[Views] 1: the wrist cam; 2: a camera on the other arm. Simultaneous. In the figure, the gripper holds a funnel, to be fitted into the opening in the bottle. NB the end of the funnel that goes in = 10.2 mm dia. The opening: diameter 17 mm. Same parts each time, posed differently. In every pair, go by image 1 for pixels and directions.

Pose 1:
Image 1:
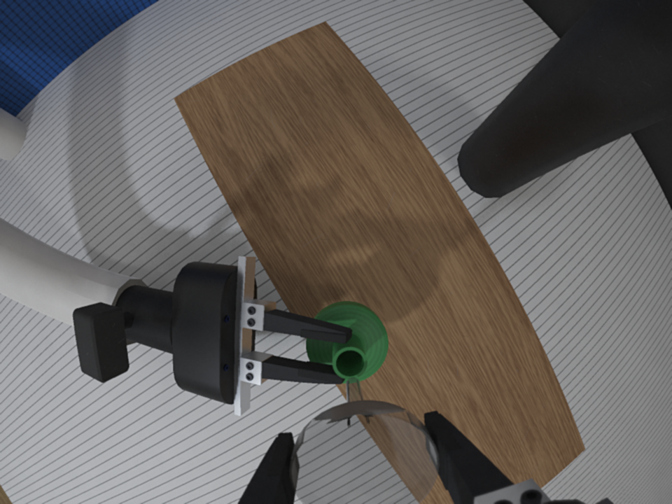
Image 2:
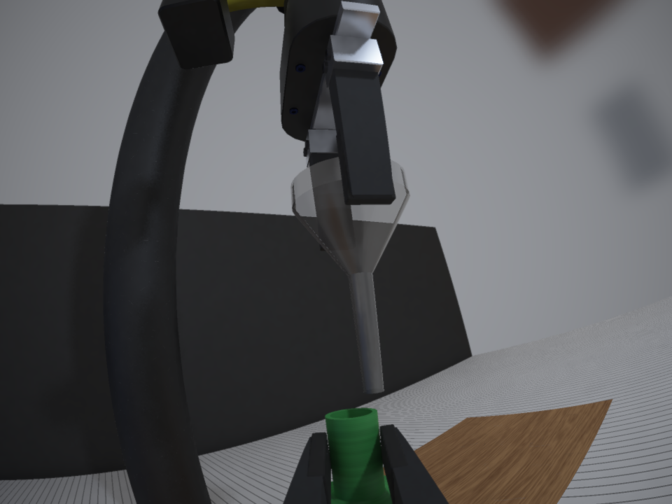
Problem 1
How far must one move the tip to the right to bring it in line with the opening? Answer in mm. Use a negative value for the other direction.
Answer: -0.1

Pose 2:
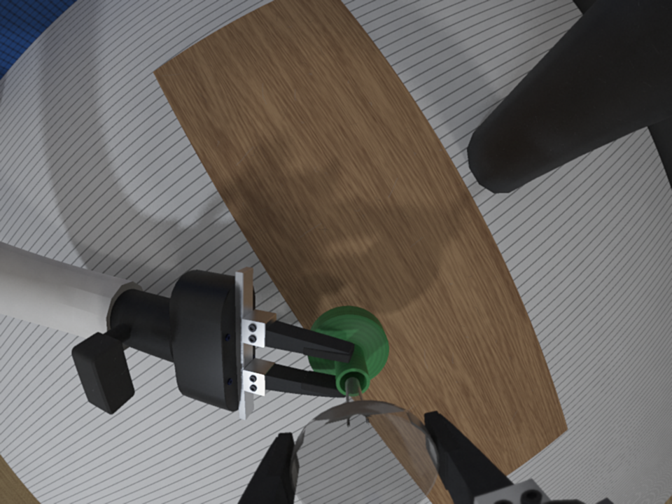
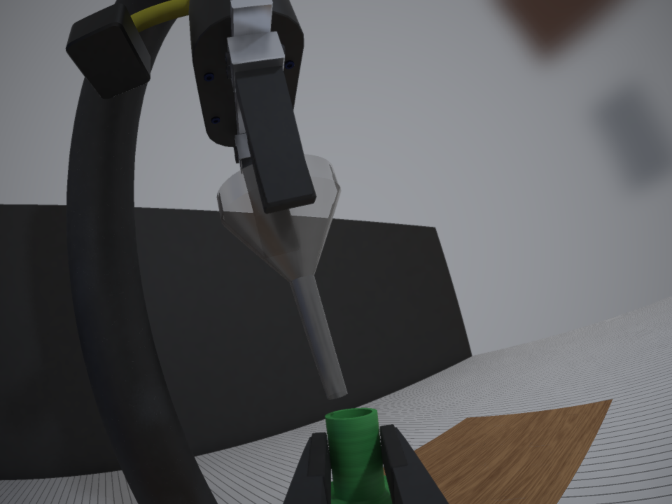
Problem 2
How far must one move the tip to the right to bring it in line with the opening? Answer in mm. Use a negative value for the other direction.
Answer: 0.6

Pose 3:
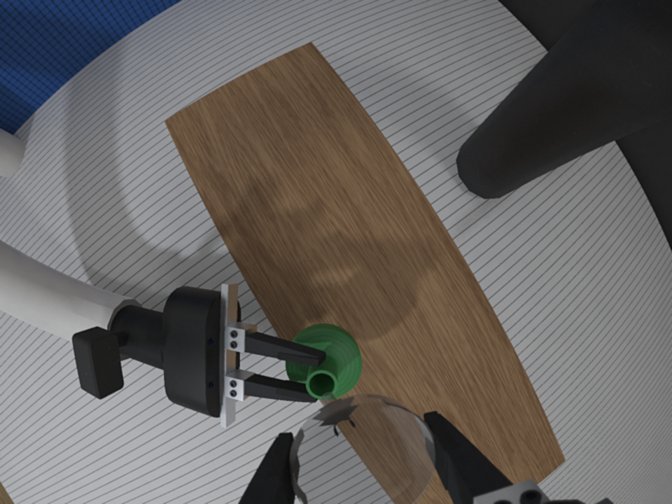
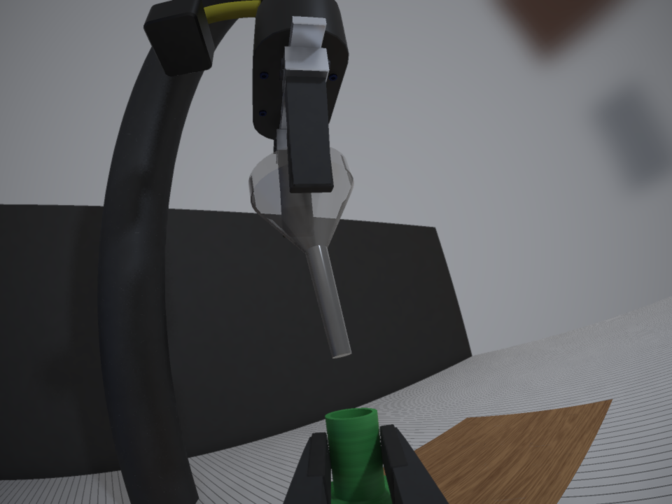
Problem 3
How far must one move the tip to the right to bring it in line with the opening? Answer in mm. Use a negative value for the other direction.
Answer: -4.8

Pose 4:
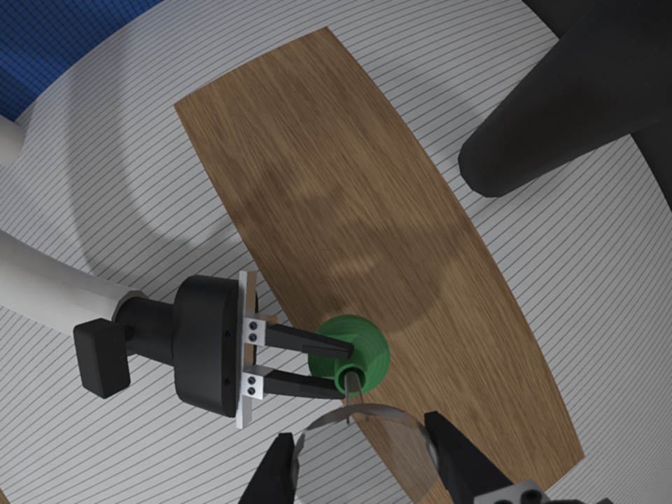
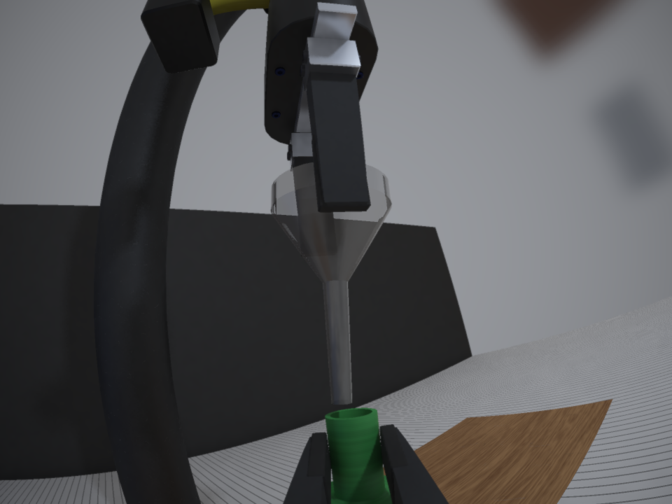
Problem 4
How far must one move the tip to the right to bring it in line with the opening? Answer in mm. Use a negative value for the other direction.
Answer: 0.2

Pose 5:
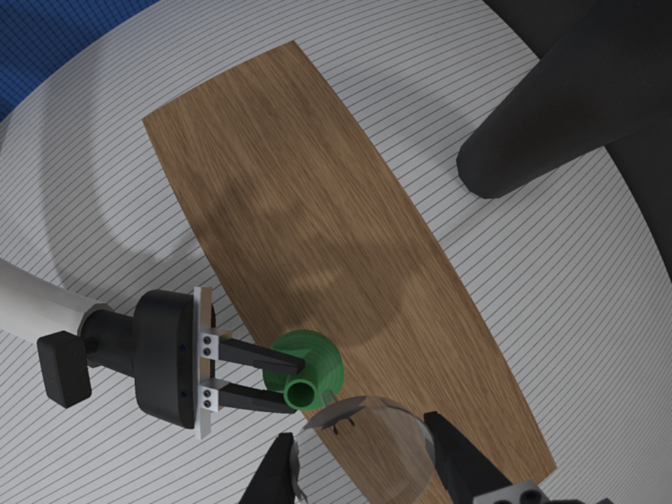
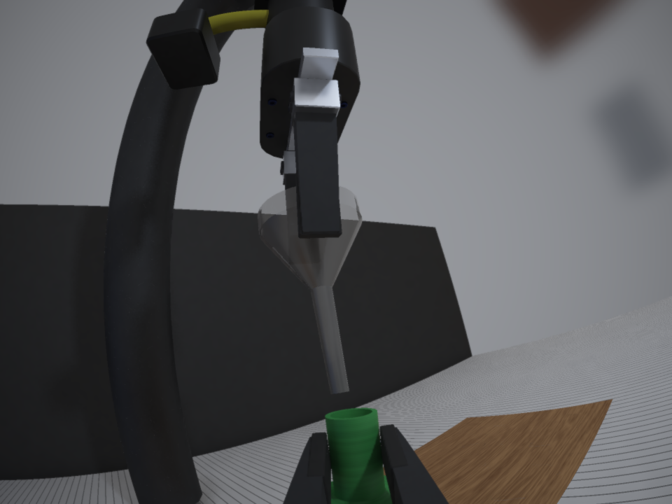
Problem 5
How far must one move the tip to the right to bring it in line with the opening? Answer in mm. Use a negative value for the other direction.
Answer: -15.9
